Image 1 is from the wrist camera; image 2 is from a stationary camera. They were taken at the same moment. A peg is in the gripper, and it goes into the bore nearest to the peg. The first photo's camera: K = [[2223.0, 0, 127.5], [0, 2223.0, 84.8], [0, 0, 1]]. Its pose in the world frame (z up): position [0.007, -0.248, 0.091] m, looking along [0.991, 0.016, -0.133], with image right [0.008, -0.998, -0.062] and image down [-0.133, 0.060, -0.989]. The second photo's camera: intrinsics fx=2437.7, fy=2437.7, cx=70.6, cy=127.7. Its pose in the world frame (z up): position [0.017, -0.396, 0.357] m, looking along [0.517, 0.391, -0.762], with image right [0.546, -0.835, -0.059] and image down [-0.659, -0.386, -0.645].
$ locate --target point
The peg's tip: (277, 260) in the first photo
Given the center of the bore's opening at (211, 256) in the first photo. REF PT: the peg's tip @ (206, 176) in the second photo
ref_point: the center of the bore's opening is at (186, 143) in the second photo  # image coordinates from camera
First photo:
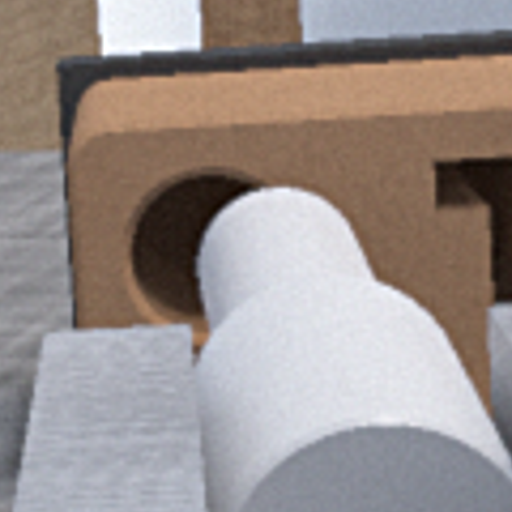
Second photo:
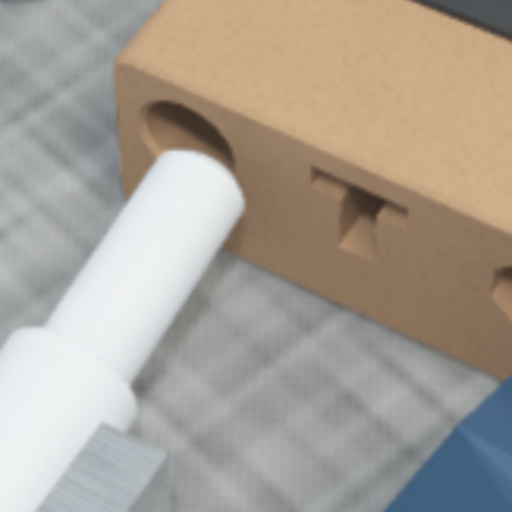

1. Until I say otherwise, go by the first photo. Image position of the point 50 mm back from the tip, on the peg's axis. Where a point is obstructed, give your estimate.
(335, 436)
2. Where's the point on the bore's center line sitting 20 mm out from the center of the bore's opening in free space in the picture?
(218, 299)
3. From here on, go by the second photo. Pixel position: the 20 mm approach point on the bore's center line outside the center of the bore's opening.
(122, 223)
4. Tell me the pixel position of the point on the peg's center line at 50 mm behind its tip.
(51, 409)
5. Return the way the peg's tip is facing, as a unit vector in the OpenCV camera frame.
[0.51, -0.72, 0.47]
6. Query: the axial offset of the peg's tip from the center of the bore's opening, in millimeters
4.6 mm
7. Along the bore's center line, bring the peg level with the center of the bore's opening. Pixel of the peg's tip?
(220, 158)
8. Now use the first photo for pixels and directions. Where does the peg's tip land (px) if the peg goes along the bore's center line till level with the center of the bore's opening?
(274, 251)
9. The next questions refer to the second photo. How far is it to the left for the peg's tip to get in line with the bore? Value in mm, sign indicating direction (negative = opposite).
6.0
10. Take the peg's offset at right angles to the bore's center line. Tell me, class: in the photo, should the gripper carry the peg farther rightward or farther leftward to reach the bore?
It should carry it farther leftward.
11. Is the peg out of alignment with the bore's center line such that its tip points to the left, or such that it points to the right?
Left
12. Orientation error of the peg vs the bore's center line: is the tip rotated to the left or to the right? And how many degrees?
Left, 3.7°
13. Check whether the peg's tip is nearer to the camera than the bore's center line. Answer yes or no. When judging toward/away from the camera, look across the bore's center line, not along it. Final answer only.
Yes
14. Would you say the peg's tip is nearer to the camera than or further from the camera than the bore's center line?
Nearer
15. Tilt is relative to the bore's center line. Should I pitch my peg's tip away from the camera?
Yes.
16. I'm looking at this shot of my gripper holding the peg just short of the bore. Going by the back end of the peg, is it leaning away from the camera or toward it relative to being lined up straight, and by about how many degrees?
Away from the camera, 3.5°
